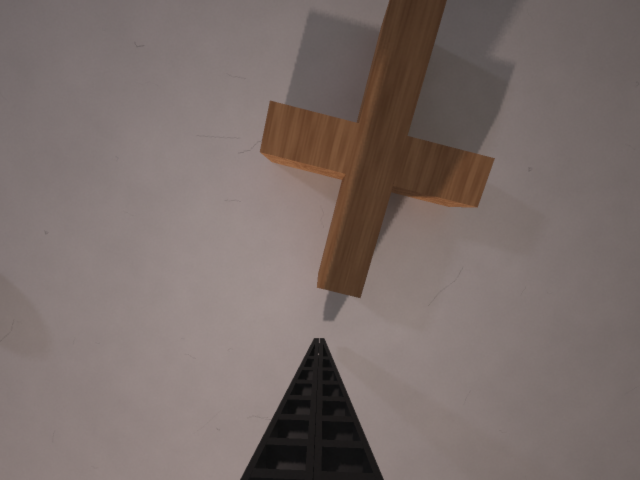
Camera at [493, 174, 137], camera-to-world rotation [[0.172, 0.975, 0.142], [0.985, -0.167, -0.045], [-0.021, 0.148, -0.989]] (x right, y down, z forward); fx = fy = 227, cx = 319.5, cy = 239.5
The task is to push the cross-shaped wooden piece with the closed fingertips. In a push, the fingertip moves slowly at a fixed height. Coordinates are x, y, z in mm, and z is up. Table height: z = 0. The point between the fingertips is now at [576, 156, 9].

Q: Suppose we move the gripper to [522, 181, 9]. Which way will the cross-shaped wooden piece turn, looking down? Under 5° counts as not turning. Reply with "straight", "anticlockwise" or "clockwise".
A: straight

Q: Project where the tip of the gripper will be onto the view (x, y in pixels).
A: [345, 253]

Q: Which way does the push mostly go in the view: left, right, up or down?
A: up

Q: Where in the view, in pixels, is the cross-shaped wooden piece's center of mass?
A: [370, 160]
